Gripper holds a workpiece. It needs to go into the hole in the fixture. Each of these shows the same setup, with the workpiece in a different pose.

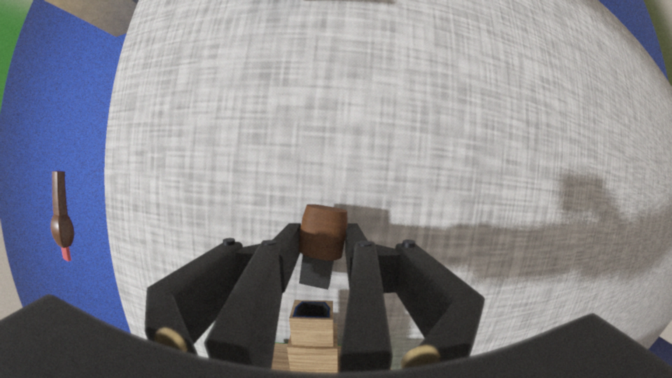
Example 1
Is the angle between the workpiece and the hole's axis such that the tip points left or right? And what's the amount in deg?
Left, 9°
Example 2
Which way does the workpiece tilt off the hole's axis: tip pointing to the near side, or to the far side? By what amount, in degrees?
Near side, 1°
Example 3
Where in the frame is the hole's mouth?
(312, 309)
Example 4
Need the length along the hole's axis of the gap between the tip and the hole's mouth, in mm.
9.2 mm

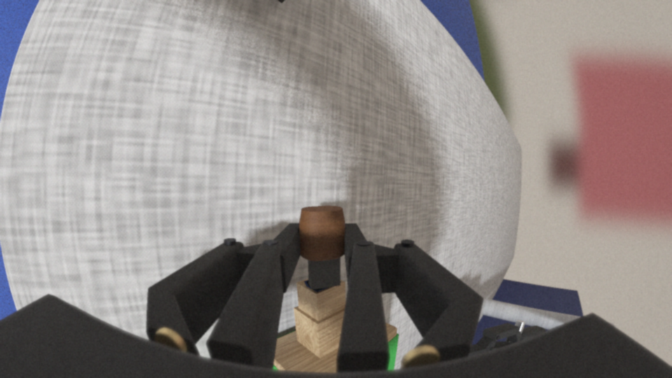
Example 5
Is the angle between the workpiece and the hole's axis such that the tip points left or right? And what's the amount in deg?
Left, 1°
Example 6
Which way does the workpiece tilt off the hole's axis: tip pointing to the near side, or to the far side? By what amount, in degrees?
Far side, 1°
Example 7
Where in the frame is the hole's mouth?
(320, 282)
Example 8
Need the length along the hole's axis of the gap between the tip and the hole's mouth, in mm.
3.2 mm

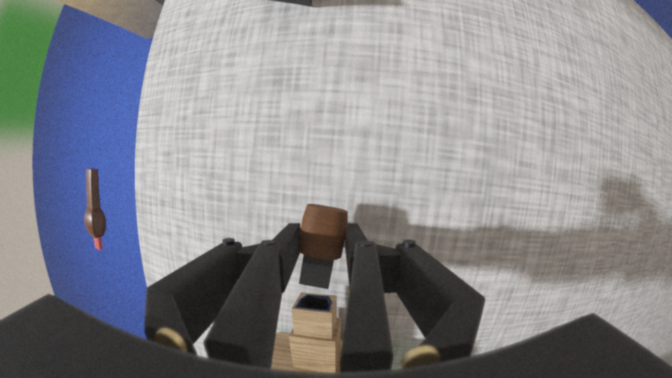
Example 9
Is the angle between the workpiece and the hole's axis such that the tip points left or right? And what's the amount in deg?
Left, 10°
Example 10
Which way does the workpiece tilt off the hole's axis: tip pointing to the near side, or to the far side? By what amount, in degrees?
Near side, 3°
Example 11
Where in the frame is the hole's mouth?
(315, 302)
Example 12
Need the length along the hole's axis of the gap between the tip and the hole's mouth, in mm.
10.3 mm

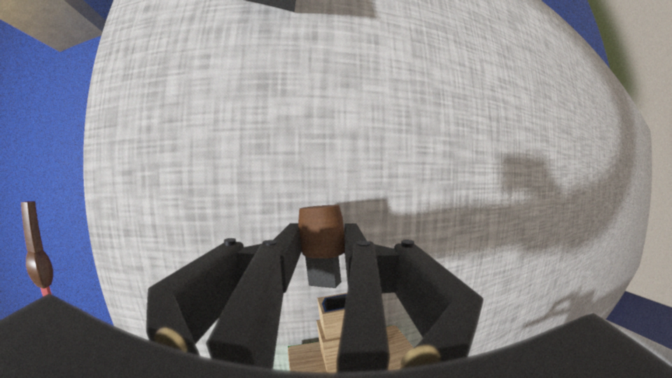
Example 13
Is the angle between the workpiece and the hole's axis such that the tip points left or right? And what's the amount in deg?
0°
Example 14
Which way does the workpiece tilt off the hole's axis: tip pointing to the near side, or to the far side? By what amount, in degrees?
Near side, 5°
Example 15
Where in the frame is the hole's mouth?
(338, 302)
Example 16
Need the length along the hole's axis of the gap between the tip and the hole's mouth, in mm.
12.0 mm

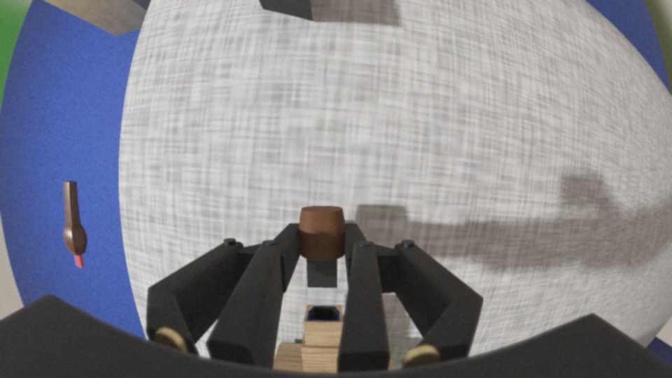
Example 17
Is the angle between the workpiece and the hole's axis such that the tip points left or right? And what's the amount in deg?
0°
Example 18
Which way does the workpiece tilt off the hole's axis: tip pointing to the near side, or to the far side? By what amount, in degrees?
0°
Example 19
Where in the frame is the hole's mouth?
(323, 313)
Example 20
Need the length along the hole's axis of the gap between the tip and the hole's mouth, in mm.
18.8 mm

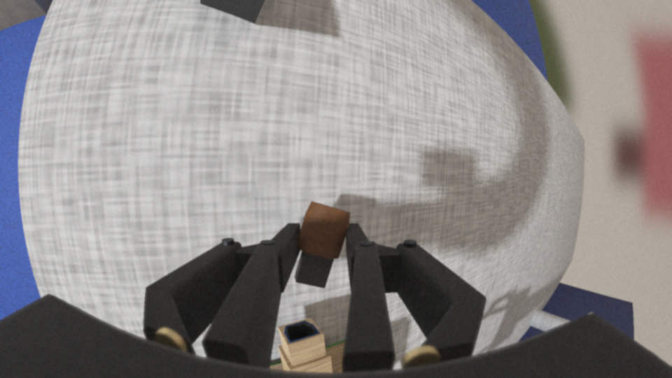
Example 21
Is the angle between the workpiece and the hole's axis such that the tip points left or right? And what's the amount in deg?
Left, 21°
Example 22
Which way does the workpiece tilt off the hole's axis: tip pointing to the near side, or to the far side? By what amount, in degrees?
Near side, 7°
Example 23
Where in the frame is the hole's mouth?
(300, 330)
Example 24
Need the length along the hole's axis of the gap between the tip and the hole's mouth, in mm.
28.7 mm

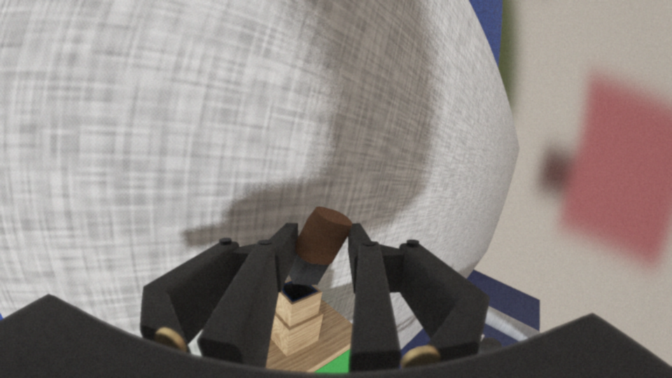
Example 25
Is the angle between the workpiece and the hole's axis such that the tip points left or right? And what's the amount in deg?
Left, 17°
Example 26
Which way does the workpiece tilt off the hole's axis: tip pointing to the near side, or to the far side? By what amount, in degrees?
0°
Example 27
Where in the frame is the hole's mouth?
(297, 289)
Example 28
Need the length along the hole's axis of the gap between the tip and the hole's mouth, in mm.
6.8 mm

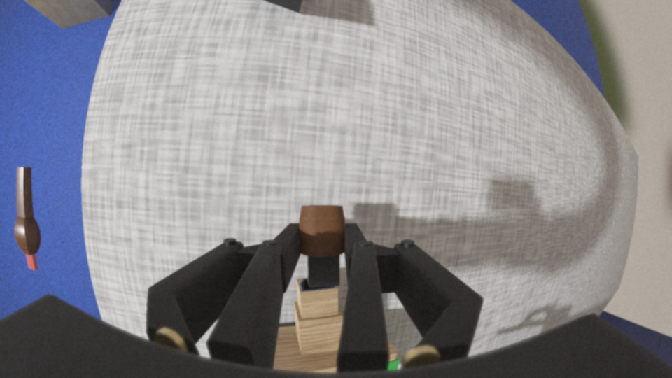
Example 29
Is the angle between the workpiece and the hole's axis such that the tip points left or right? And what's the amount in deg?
0°
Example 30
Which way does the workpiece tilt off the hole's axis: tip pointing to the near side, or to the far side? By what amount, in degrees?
Near side, 7°
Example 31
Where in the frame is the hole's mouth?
(316, 283)
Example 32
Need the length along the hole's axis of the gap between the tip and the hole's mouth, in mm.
5.6 mm
